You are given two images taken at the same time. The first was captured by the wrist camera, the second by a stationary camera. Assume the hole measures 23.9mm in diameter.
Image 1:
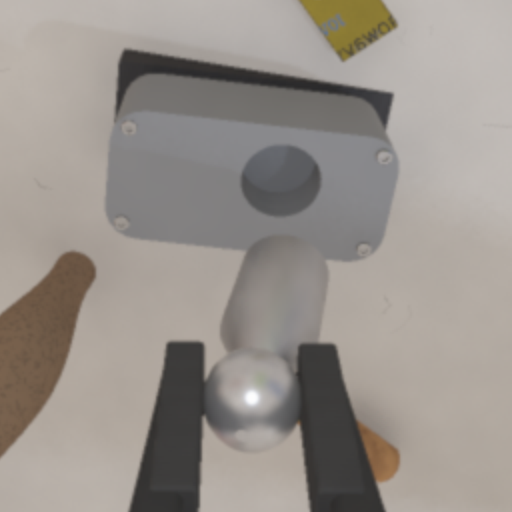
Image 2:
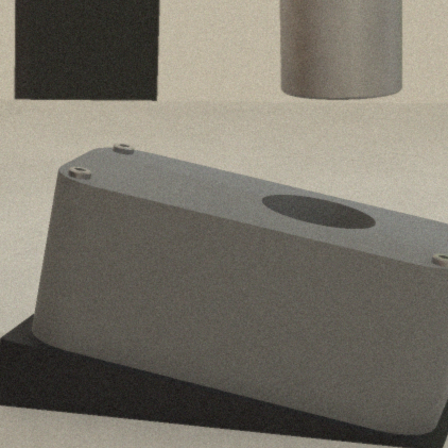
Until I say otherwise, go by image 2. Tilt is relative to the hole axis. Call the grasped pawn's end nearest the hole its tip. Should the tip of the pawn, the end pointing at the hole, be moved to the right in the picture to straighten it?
No
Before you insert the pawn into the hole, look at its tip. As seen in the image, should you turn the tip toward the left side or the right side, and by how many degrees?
The left side, 12 degrees
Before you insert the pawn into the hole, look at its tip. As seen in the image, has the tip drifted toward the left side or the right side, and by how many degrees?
The right side, 12 degrees
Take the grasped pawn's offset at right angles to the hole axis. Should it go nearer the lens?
No
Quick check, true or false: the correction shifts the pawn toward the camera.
False
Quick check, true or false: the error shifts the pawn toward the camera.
True
